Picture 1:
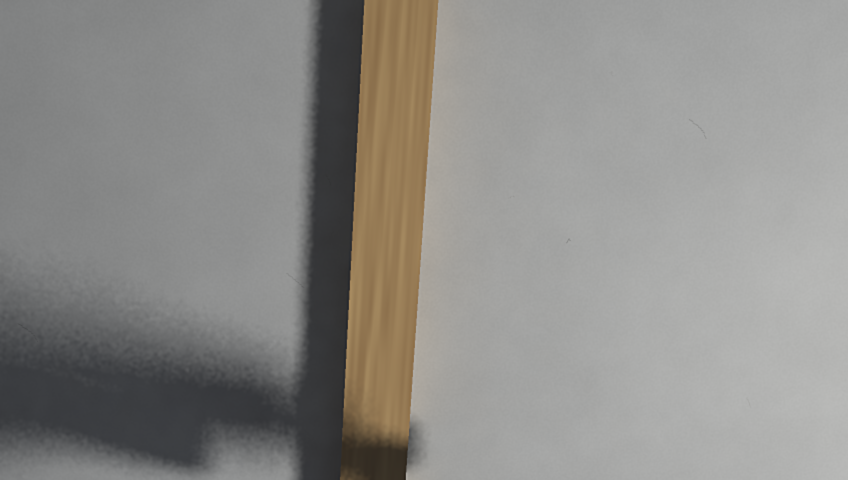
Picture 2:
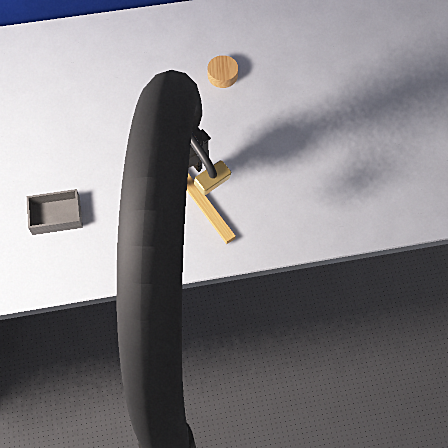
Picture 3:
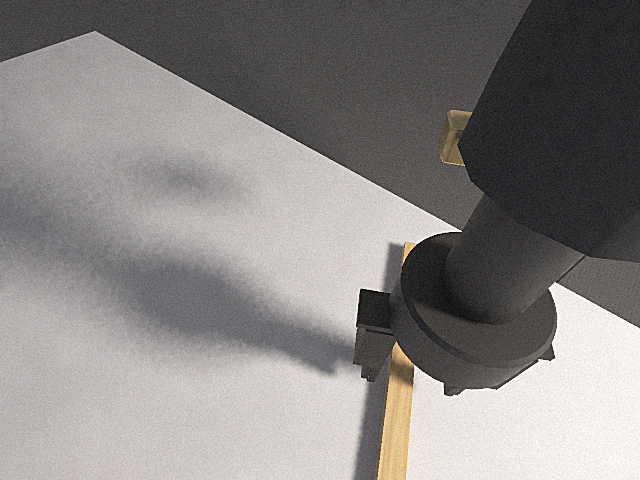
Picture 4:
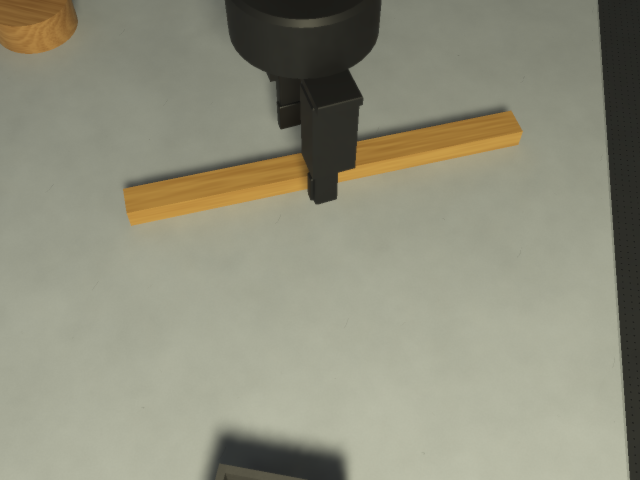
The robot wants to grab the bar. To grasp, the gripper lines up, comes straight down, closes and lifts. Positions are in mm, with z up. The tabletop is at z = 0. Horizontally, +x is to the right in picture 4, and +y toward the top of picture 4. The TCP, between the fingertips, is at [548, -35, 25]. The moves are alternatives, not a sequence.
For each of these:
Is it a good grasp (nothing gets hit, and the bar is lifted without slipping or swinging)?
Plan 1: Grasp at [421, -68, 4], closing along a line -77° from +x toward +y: No
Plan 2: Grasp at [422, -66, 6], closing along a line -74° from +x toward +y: No
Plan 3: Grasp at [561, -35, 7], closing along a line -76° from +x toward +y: Yes
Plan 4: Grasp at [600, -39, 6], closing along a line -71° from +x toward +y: No
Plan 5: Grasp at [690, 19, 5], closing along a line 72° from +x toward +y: No
